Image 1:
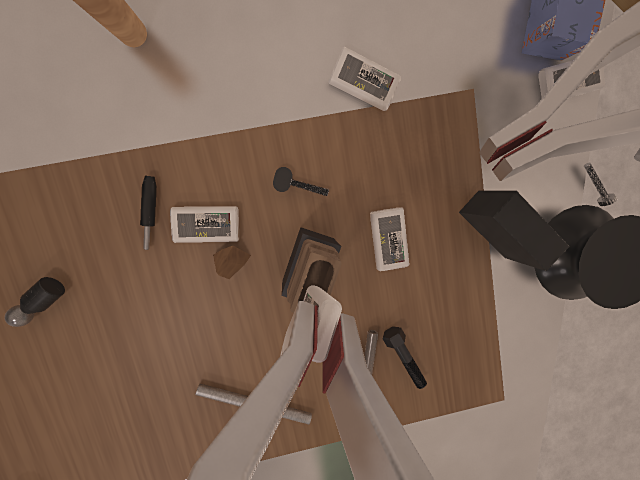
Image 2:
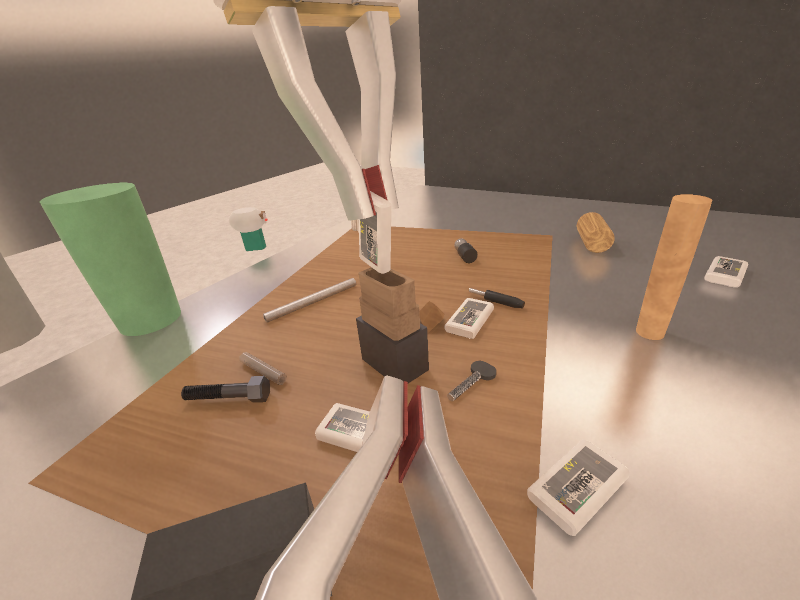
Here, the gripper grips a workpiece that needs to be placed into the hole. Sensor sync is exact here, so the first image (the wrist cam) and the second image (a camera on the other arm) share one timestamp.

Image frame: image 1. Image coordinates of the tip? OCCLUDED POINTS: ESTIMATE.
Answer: x=308, y=308

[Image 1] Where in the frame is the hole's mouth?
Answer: x=316, y=287

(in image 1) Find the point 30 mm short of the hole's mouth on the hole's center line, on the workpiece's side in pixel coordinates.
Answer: x=321, y=306

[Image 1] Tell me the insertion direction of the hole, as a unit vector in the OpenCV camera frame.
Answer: [-0.10, -0.15, 0.98]

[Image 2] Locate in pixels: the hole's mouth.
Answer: x=385, y=276

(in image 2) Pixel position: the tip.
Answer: x=374, y=264

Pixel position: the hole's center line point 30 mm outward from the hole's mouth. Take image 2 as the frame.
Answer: x=381, y=232

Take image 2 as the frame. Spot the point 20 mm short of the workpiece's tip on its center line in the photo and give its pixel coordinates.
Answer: x=374, y=238

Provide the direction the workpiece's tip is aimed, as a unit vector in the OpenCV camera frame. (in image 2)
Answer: [-0.04, 0.77, 0.63]

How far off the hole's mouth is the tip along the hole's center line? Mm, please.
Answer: 4.5 mm

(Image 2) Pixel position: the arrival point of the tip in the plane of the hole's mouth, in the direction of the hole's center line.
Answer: x=375, y=270

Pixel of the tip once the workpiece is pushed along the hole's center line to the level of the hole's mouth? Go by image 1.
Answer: x=308, y=305

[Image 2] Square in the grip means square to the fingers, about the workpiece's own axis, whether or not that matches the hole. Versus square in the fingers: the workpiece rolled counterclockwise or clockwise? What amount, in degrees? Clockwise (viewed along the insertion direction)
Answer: 0°

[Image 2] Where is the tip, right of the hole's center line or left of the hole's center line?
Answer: Left

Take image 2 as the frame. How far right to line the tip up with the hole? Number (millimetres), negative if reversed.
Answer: 6.2

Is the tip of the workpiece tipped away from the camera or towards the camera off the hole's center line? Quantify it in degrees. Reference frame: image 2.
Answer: 9° away

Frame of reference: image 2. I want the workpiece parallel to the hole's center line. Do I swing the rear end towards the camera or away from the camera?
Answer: Away

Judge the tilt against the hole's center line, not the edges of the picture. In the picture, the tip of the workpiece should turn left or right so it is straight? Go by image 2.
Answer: right

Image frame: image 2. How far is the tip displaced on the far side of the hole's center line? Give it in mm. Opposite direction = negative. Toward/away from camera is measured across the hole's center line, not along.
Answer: 10.0

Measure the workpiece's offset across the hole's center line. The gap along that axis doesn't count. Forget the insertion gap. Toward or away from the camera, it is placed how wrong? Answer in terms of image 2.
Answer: Too far away from the camera

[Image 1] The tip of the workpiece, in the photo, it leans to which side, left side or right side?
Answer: left
